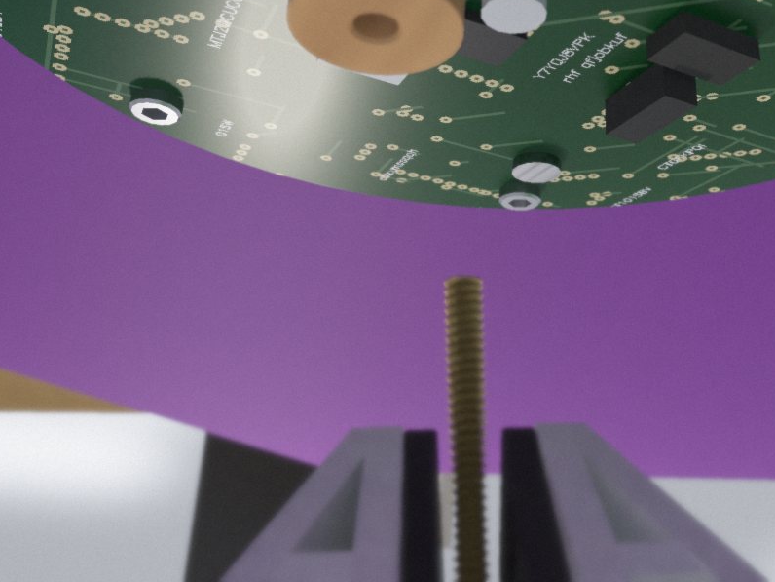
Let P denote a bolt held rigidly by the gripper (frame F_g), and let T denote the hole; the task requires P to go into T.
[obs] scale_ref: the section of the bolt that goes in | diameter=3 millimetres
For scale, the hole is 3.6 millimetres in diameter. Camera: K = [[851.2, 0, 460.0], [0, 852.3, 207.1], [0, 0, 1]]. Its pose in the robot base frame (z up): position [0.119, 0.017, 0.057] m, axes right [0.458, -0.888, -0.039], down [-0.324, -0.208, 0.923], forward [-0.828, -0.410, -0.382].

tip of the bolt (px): (463, 279)
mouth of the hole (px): (375, 29)
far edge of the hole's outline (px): (376, 42)
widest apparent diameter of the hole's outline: 47 px
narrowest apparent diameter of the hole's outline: 26 px
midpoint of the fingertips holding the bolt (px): (468, 502)
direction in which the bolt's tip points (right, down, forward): [-0.03, -0.94, 0.34]
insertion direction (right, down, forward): [0.04, -0.92, 0.38]
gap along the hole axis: 17.5 mm
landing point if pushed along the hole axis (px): (471, 79)
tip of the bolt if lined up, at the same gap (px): (356, 245)
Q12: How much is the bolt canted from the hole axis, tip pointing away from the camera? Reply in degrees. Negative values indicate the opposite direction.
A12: -2.2
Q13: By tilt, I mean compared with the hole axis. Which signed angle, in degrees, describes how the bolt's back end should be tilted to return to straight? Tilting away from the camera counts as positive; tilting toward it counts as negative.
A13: -2.2°
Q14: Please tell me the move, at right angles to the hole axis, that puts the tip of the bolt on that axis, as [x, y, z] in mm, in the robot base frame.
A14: [2.8, 9.7, 0.0]
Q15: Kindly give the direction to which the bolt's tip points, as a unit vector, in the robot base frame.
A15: [0.01, 0.08, -1.00]
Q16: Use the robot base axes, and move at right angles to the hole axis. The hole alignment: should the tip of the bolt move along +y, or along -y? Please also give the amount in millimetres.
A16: +y, 9.7 mm
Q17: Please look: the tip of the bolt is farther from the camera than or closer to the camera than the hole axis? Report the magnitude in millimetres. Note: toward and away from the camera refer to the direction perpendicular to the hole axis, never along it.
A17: farther, 6.4 mm
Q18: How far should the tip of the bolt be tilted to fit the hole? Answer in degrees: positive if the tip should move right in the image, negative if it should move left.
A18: +3.9°
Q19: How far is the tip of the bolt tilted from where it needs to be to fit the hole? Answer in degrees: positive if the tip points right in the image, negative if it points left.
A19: -3.9°
